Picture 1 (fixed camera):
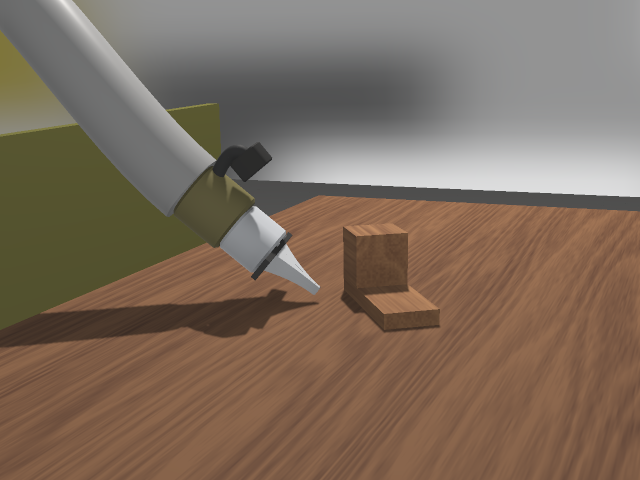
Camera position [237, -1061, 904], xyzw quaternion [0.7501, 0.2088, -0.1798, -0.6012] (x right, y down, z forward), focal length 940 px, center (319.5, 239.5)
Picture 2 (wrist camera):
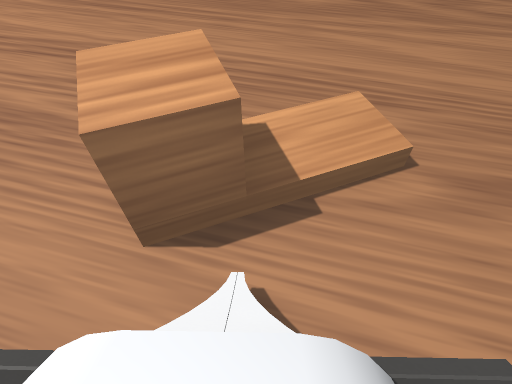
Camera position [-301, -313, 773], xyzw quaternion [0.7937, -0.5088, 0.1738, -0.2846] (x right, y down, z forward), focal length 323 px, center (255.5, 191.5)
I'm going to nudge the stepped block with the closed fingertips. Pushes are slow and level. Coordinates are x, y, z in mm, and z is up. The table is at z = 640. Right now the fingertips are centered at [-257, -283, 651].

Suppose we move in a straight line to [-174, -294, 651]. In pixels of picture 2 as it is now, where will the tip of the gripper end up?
[327, 155]

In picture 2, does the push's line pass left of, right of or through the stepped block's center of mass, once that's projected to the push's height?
Right of it

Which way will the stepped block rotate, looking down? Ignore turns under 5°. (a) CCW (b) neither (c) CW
a
